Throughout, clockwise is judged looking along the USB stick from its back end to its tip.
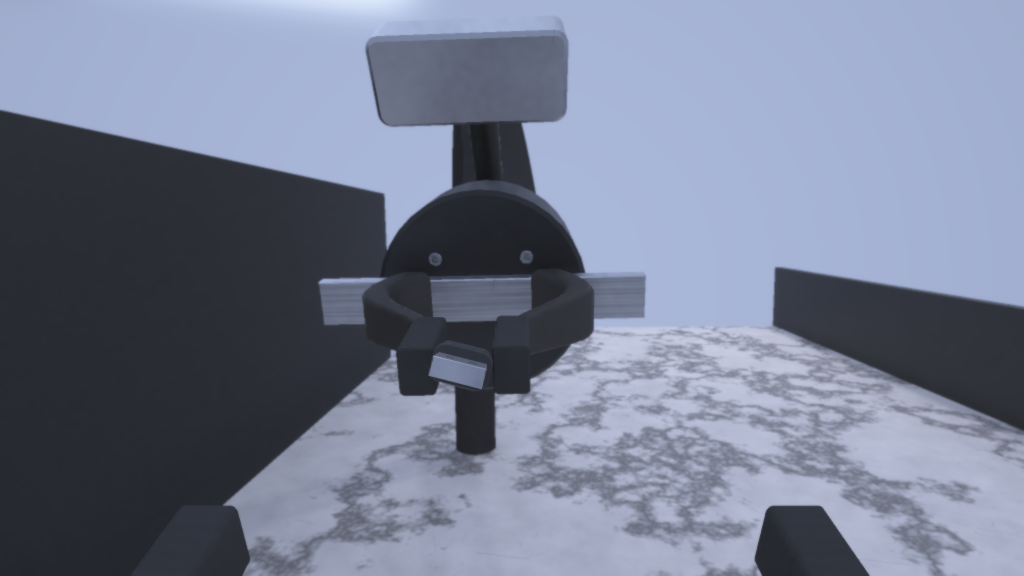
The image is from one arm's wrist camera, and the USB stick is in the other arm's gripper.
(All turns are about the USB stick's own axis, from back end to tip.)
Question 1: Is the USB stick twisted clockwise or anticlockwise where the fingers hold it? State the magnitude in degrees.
Anticlockwise, 15.5°
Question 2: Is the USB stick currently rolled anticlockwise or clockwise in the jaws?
Anticlockwise
